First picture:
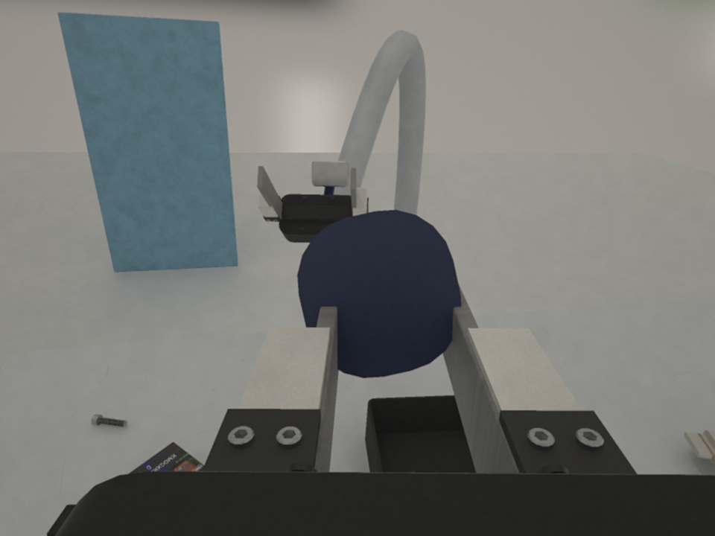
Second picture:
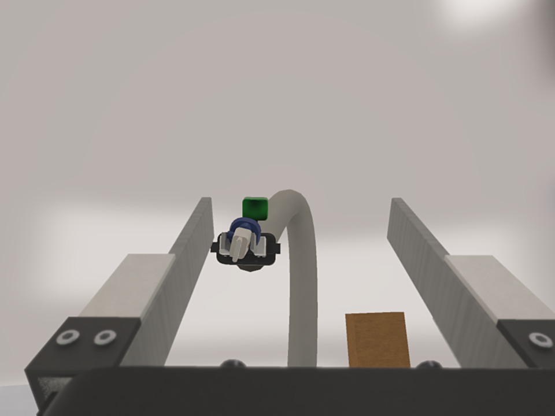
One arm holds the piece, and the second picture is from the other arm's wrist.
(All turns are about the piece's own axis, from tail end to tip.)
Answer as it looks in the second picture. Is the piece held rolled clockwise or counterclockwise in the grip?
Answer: clockwise
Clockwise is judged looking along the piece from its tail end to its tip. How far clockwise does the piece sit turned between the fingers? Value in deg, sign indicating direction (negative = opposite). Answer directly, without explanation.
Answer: -13
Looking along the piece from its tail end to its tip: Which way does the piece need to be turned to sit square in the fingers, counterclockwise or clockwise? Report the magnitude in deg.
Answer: clockwise, 13 degrees
